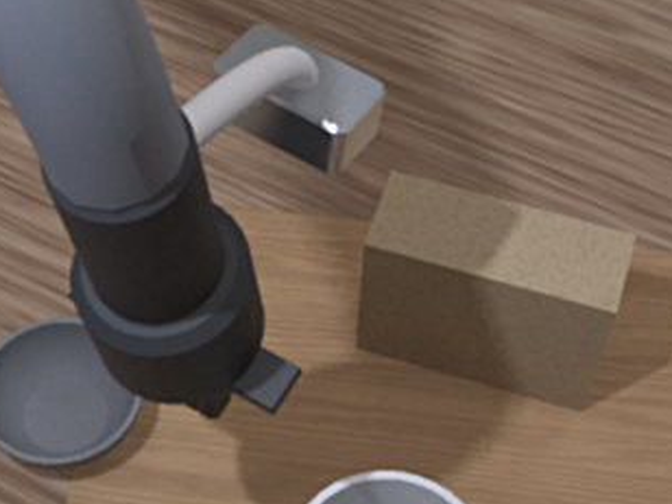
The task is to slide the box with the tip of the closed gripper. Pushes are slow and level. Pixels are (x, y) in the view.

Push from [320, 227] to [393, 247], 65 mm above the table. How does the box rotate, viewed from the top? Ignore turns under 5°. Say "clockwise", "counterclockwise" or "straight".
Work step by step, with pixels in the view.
In the view, it goes mostly right.
The center of mass is at [488, 294]. Projected to the push's height, it's at [493, 274].
The push's line passes through the center of mass.
Pushing right, through the center of mass, slides it with almost no turn.
Answer: straight
